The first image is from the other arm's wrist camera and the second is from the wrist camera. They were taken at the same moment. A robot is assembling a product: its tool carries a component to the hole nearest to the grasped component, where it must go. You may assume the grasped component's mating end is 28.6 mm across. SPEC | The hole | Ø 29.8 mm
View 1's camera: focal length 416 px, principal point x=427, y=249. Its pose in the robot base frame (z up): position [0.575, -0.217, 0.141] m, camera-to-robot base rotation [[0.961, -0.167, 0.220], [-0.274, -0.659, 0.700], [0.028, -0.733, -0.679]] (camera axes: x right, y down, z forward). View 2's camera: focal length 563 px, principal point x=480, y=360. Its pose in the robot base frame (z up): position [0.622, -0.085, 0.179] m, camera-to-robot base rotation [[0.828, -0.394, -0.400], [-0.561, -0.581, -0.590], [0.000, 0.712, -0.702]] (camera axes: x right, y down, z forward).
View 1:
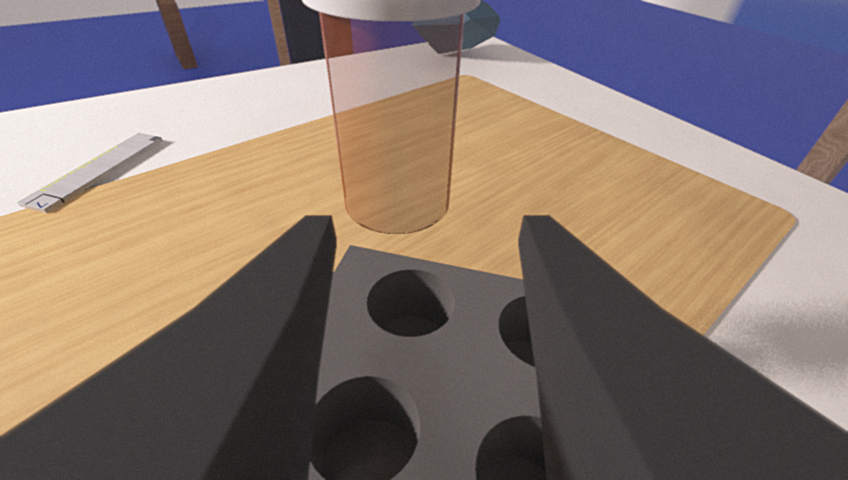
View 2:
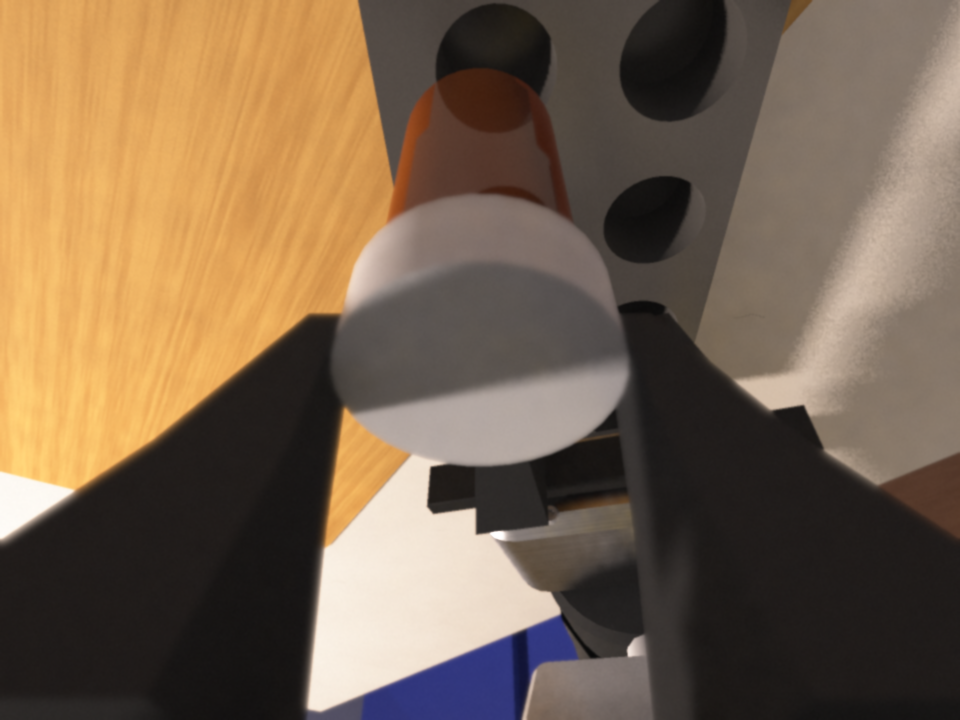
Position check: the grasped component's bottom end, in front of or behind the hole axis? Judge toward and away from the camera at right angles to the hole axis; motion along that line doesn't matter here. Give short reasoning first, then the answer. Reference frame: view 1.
View 1: leading end at x=397, y=203, hole at x=410, y=300
View 2: leading end at x=479, y=144, hole at x=496, y=73
Let g be the gap along the axis, d the offset away from view 1's camera, and s the offset to the right in view 1
s ≈ -3.6 mm
In view 1 it looks 26.8 mm out along the axis: 0.64 g + 0.76 d + 0.02 s = 26.8
In view 2 it looks 12.2 mm out along the axis: 0.32 g - 0.91 d - 0.27 s = 12.2
Solving: g = 40.0 mm, d = 1.7 mm
Final answer: Behind
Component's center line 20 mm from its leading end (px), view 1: x=395, y=137
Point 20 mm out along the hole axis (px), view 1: x=410, y=258
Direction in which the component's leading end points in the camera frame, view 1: [-0.03, 0.73, 0.68]
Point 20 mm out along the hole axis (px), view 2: x=497, y=105
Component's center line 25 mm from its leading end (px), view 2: x=479, y=212
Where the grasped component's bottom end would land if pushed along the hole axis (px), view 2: x=479, y=72
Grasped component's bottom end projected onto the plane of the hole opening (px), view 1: x=399, y=297
